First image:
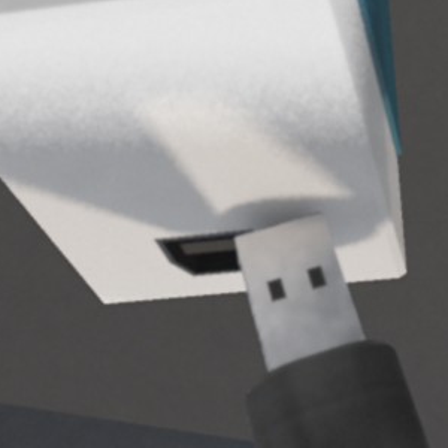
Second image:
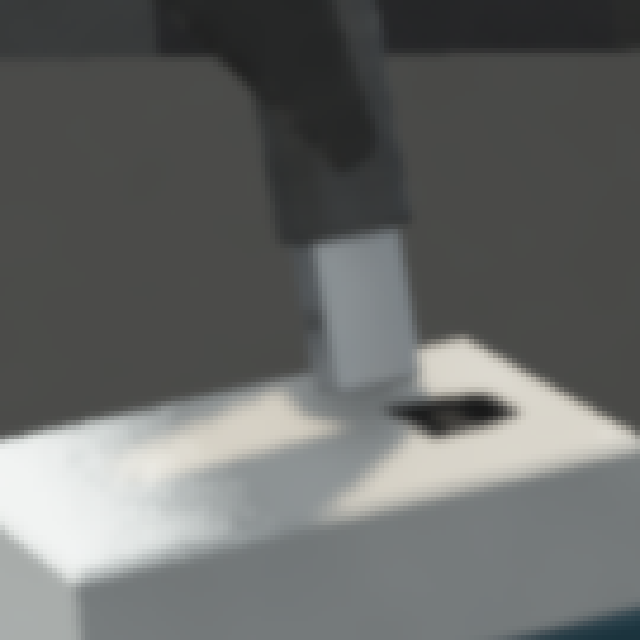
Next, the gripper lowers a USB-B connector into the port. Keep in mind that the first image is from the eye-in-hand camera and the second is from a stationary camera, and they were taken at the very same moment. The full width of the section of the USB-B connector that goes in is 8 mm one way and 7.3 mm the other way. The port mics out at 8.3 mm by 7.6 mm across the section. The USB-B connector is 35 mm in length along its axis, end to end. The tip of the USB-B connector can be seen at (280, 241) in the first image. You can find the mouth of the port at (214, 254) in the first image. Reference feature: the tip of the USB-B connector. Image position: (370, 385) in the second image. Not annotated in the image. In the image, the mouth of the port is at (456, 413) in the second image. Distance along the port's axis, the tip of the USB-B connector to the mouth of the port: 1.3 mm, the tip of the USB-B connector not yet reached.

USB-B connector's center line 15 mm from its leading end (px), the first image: (330, 411)
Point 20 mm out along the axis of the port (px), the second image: (436, 167)
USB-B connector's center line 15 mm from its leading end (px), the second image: (339, 197)
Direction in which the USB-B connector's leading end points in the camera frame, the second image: [0.17, 0.98, -0.14]
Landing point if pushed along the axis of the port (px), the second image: (371, 400)
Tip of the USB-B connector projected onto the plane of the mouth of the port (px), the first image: (280, 228)
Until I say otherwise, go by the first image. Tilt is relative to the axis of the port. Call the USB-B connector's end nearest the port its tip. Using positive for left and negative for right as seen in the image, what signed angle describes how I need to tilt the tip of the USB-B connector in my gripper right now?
-16.1°
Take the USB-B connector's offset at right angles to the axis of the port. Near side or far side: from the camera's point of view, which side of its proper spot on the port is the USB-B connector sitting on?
Near side
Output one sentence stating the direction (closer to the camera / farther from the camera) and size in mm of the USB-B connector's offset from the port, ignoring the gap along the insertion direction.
The USB-B connector is 5.6 mm closer to the camera.
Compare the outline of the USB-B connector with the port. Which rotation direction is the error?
Clockwise
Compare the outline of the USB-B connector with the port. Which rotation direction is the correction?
Counterclockwise
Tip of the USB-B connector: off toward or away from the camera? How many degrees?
Away, 2.3°
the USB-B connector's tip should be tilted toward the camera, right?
yes
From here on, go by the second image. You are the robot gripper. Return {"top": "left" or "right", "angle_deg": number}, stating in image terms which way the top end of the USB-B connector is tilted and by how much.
{"top": "left", "angle_deg": 5.1}
